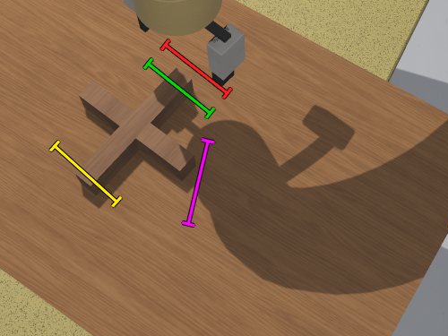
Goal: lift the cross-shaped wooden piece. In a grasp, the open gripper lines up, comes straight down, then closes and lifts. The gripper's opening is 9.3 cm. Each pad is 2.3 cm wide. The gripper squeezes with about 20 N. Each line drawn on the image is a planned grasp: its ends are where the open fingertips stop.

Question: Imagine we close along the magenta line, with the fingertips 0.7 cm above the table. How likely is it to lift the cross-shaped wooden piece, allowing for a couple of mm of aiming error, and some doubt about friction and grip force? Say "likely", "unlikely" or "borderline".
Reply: unlikely
